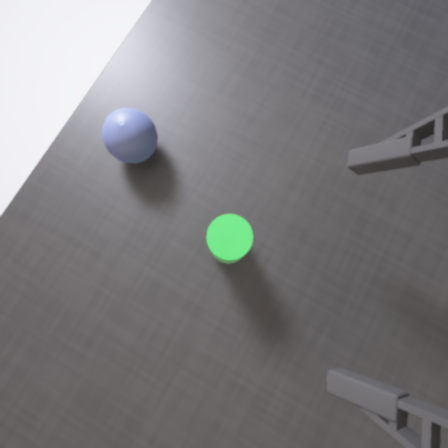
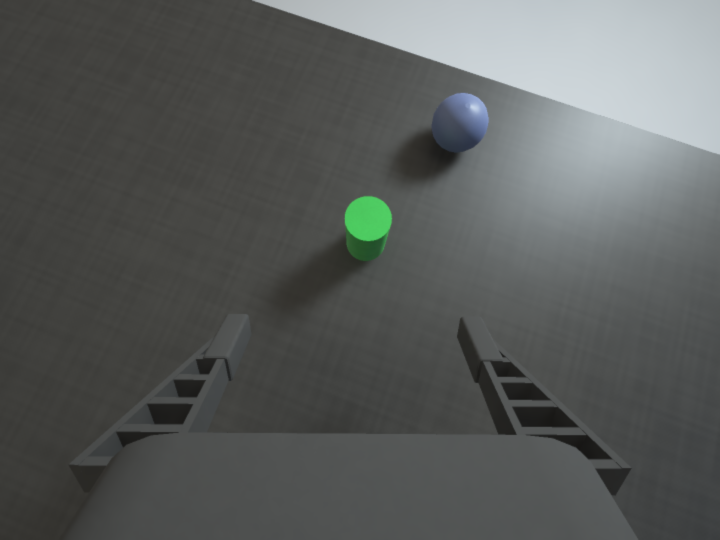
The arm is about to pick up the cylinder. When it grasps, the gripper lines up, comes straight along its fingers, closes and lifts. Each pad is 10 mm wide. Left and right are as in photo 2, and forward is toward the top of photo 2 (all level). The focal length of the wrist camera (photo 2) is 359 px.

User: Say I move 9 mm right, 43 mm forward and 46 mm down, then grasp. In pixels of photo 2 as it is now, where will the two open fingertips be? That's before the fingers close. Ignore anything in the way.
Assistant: (290, 258) and (447, 260)

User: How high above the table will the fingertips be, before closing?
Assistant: 12 mm

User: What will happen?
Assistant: A finger catches its edge, and pushes it aside.

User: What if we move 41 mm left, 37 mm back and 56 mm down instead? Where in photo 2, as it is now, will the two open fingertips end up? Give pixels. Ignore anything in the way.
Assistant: (203, 393) and (366, 394)

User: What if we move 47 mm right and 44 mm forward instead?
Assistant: (352, 234) and (547, 236)

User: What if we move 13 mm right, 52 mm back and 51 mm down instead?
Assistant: (293, 422) and (460, 423)

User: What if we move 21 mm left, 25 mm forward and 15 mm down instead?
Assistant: (222, 278) and (407, 280)

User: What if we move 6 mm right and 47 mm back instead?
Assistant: (256, 435) and (477, 436)

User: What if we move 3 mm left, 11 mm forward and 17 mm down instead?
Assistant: (255, 304) and (441, 306)

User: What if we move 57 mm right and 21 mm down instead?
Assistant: (372, 327) and (555, 329)

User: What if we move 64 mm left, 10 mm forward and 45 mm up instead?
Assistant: (25, 286) and (308, 290)
